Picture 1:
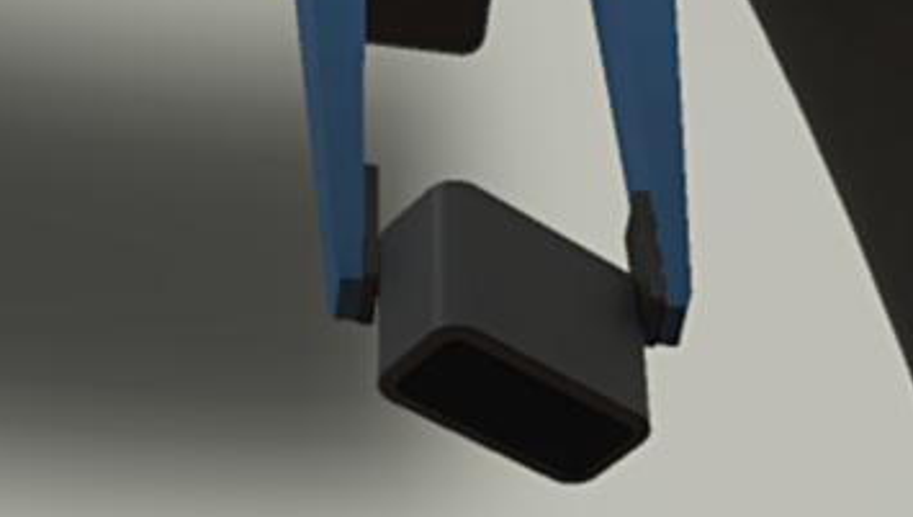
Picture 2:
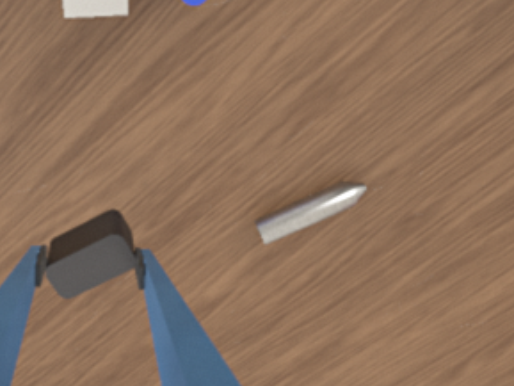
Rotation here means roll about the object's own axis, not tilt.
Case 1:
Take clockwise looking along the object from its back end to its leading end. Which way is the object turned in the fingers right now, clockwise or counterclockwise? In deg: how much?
31° counterclockwise
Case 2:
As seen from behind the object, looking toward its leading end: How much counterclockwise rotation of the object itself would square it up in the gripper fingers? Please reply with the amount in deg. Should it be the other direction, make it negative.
-31
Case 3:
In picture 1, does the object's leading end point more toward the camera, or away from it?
toward
